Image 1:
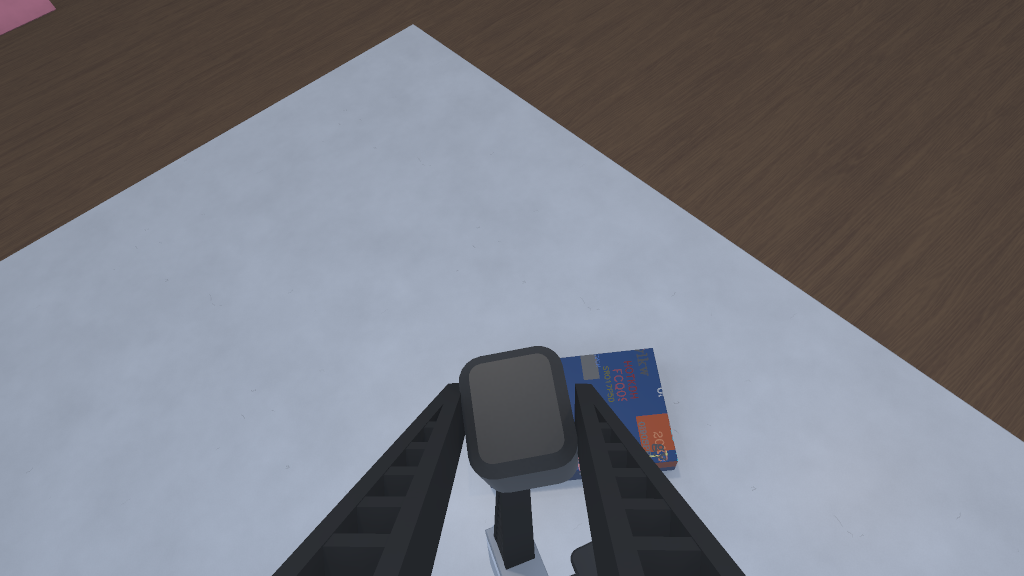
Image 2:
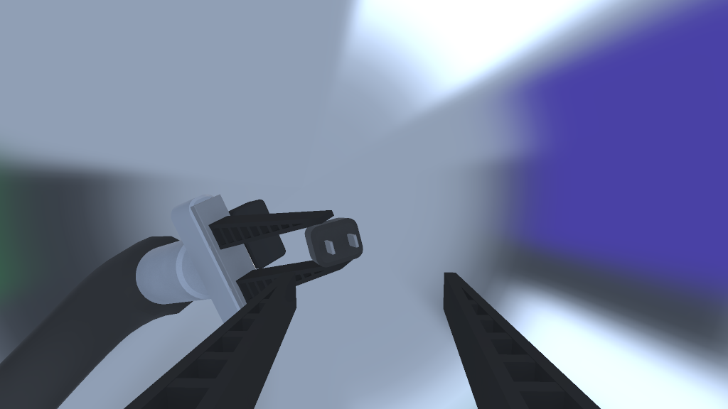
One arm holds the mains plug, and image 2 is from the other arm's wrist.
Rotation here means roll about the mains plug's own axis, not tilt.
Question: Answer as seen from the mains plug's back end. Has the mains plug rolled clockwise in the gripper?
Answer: No

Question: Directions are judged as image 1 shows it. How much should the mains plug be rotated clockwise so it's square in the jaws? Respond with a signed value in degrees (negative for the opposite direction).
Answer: 10

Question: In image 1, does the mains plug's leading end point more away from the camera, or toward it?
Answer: Away
